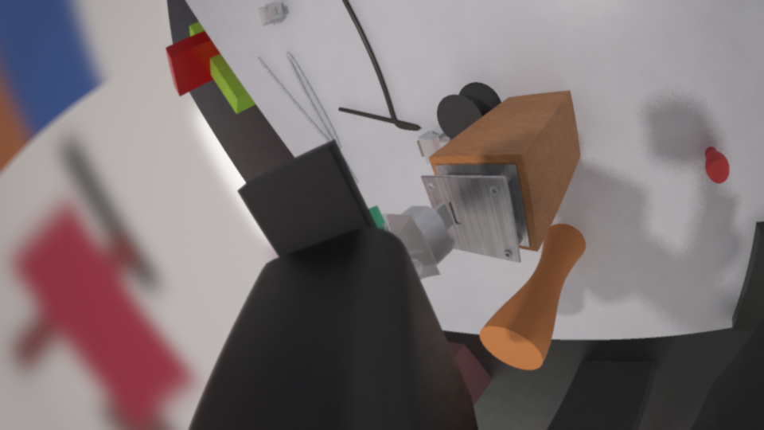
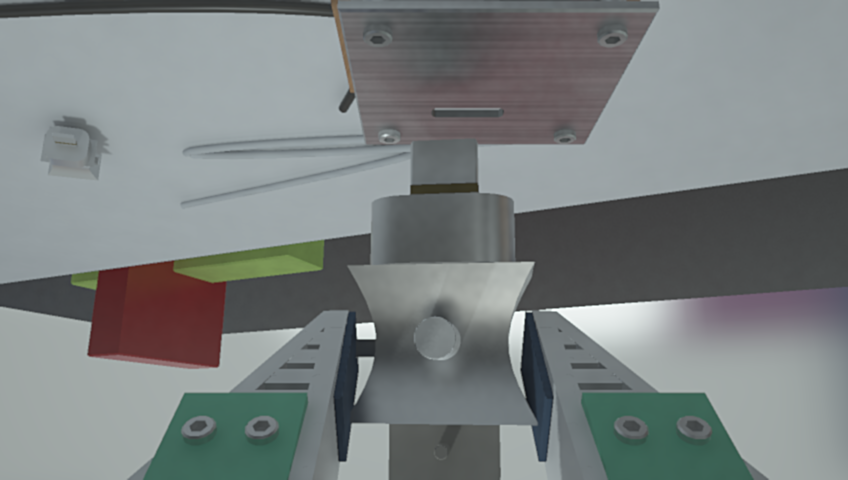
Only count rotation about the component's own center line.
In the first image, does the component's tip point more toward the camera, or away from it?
Away
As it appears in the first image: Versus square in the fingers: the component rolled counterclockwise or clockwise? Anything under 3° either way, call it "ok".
Counterclockwise
